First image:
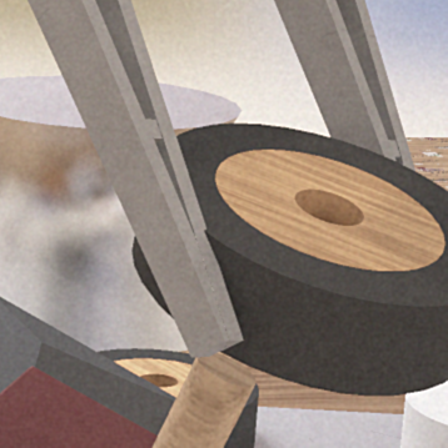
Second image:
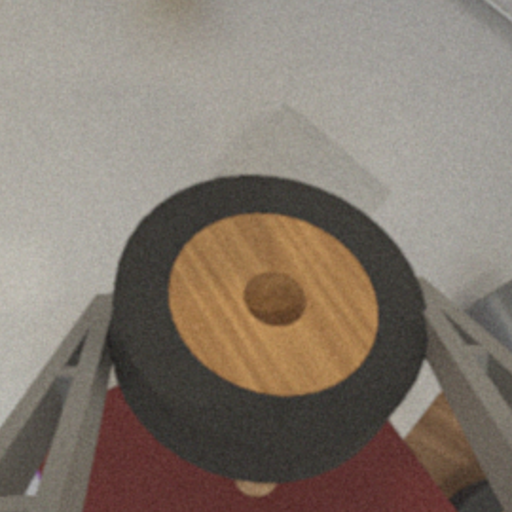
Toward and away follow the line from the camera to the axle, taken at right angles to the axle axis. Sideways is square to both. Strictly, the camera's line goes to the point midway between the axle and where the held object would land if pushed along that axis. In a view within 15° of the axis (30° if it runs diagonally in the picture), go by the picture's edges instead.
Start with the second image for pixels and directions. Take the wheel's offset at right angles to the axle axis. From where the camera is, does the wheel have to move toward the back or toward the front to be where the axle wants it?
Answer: front
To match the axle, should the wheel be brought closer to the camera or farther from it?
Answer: Closer
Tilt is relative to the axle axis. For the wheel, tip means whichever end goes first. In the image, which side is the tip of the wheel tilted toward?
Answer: Left
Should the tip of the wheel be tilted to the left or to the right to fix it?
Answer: The tip should be tilted to the right.
